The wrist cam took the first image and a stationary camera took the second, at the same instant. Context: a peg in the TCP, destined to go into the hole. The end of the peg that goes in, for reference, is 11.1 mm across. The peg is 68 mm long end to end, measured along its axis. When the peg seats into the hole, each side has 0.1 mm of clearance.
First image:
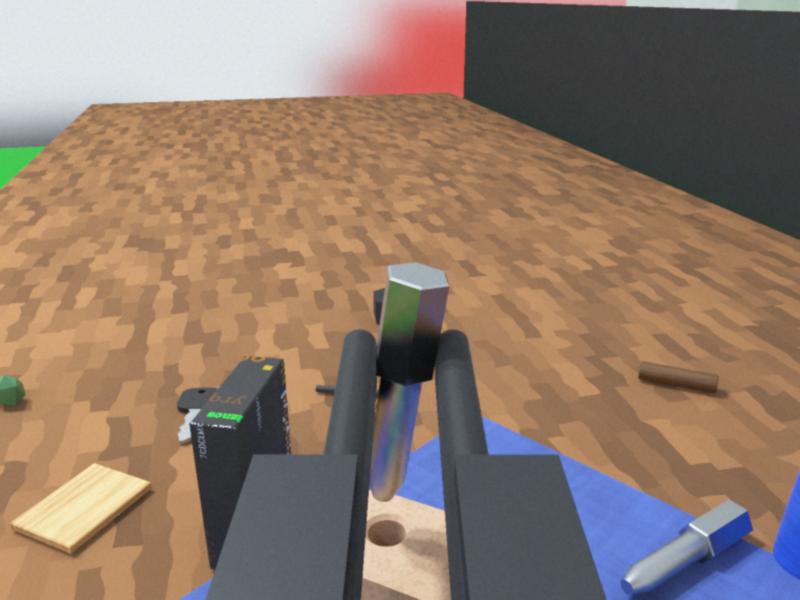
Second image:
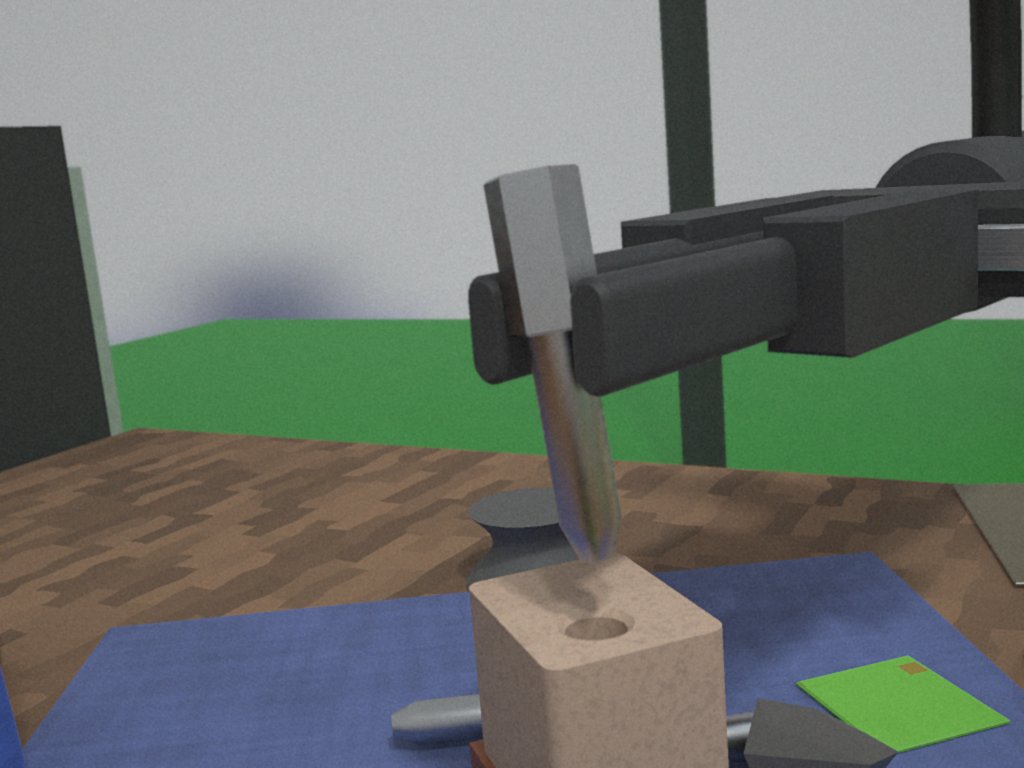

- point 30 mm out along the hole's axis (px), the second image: (584, 461)
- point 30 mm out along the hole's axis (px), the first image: (385, 442)
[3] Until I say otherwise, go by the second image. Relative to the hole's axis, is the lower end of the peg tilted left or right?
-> right
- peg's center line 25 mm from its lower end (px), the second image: (572, 417)
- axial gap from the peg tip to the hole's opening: 13 mm
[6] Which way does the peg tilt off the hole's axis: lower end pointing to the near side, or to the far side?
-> near side
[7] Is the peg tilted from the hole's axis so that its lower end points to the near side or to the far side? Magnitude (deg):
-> near side, 6 deg
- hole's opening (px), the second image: (595, 623)
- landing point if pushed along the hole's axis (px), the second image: (601, 623)
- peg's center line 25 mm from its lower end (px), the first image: (394, 420)
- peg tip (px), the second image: (596, 556)
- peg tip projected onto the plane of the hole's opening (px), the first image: (383, 530)
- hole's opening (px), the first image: (386, 529)
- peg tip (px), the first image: (382, 494)
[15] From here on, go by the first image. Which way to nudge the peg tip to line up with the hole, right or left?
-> right
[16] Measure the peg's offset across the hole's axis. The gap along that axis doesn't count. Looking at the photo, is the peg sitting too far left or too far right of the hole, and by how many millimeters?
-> Too far left, 1 mm
